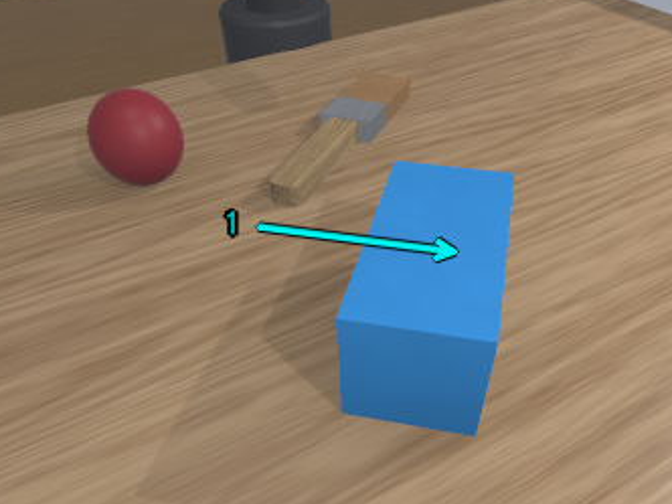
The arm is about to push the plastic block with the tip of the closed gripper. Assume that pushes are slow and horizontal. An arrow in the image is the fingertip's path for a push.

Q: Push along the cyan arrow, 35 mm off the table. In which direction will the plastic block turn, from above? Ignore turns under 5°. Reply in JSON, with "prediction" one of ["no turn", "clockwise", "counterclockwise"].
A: {"prediction": "clockwise"}
